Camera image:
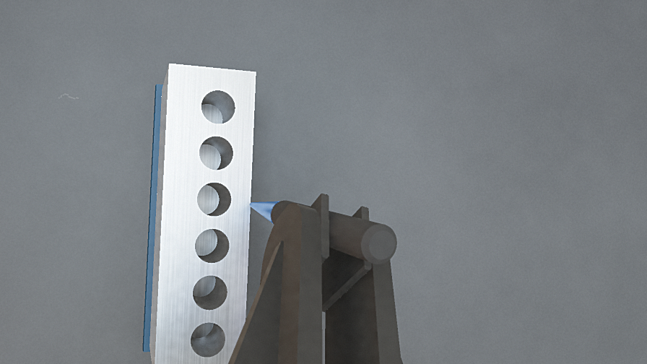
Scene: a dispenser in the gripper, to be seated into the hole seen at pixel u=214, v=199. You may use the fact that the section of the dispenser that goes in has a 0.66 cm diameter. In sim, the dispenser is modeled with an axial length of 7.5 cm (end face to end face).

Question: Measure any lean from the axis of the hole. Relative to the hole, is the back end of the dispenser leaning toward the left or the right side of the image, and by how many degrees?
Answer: Toward the right side, 7 degrees
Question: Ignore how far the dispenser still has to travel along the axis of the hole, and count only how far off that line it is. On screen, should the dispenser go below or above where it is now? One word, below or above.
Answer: above
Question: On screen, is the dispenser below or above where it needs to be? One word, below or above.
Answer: below
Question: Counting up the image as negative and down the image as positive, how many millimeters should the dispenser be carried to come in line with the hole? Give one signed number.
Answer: -1.5 mm
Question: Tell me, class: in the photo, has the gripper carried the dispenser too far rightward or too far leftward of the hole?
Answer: It has carried it too far rightward.
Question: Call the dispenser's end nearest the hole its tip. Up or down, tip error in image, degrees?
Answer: Up 5°
